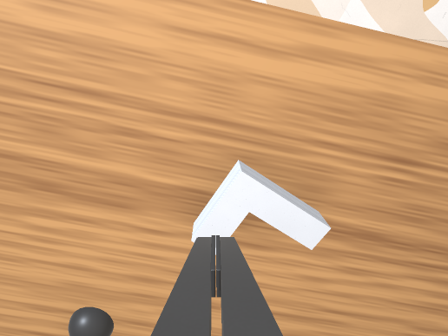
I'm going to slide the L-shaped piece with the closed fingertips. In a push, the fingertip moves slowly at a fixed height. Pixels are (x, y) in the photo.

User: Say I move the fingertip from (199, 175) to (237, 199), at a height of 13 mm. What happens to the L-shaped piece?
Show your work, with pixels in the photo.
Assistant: In the photo, it goes mostly right.
The center of mass is at (255, 209).
The push's line passes through the center of mass.
Pushing right, through the center of mass, slides it with almost no turn.
Answer: It slides along with almost no turn.
